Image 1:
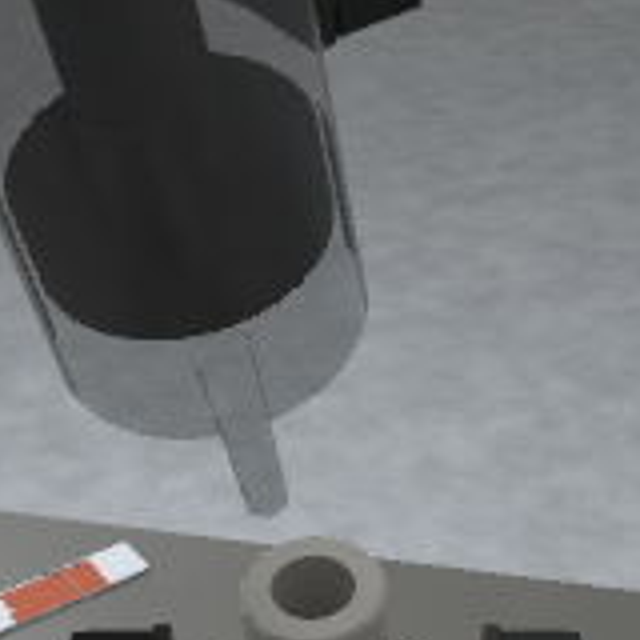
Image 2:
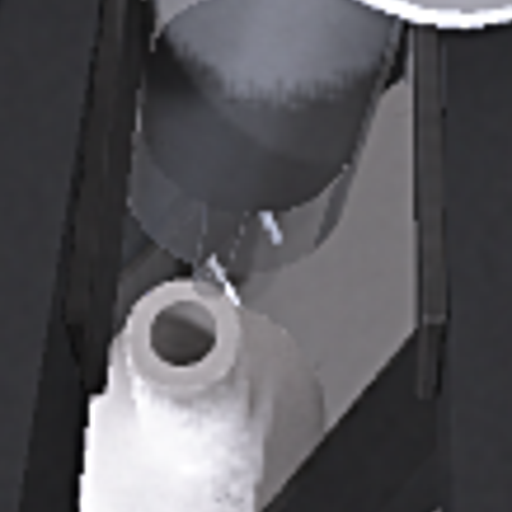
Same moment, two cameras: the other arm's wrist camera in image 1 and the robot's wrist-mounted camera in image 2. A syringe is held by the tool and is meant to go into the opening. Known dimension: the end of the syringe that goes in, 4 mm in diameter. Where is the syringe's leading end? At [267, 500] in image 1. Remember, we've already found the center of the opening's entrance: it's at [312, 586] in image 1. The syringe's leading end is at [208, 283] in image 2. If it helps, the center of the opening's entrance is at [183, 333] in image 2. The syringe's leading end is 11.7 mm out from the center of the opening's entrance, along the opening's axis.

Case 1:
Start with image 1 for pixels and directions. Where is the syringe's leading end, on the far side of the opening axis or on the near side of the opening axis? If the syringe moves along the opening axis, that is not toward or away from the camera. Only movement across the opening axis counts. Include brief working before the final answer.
Image 1: tip at [267, 500], opening at [312, 586]
Image 2: tip at [208, 283], opening at [183, 333]
Let g be the gap along the axis, d the offset away from image 1's camera, and s the offset to the right in image 1
s ≈ -2.9 mm
In image 1 it looks 6.7 mm out along the axis: 0.67 g + 0.74 d + 0.01 s = 6.7
In image 2 it looks 4.0 mm out along the axis: 0.42 g - 0.65 d + 0.63 s = 4.0
Solving: g = 11.6 mm, d = -1.4 mm
Final answer: Near side
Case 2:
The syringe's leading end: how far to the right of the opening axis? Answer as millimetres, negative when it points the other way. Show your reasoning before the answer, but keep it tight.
Tip at [267, 500], opening at [312, 586]
Gap along the axis ≈ 11.7 mm
Pushed straight in, it lands at [278, 603]
Its miss has a component of 36.1 px left
Scale that way ≈ 12.43 px/mm
Offset = 36.1 / 12.43 = 2.9 mm
Final answer: -2.9
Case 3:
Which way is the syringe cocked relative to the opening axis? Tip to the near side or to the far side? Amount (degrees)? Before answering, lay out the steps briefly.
If it were straight, the syringe would be seen about 45° from end-on
It's seen about 38° from end-on
Its rear end leans 45 - 38 = 7° to the near side, so its tip points to the far side
Final answer: 7 degrees to the far side
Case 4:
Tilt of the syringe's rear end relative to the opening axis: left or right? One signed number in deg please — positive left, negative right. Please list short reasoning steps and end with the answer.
Tip at [267, 500]
30 mm back along its center line: [177, 205]
If it were straight, that would be at [232, 156]
The difference has a component of 57.1 px left
At about 16.56 px/mm, that's 57.1 / 16.56 = 3.4 mm
Its rear end leans asin(3.4 / 30) = 7° that way, so its tip points right
Final answer: +7
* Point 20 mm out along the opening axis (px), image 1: [298, 401]
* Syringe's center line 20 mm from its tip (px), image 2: [235, 171]
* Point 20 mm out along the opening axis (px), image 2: [169, 239]
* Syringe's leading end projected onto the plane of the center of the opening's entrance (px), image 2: [214, 336]
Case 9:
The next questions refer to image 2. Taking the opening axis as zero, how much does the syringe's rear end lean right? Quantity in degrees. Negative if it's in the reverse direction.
+10
